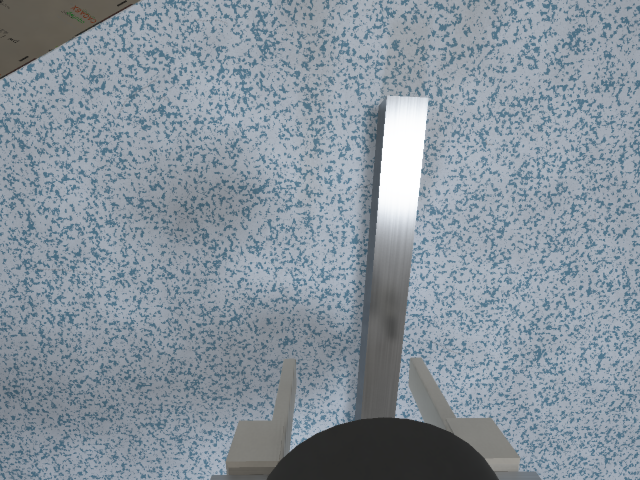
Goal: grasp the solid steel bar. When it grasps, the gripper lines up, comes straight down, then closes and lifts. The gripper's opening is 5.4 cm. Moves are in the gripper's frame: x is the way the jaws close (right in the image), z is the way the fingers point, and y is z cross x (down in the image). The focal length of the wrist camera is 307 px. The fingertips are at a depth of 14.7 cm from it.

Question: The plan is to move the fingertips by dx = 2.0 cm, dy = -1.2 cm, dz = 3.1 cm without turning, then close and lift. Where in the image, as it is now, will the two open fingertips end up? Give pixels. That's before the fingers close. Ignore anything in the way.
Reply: (334, 321) and (428, 320)

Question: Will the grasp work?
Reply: Yes
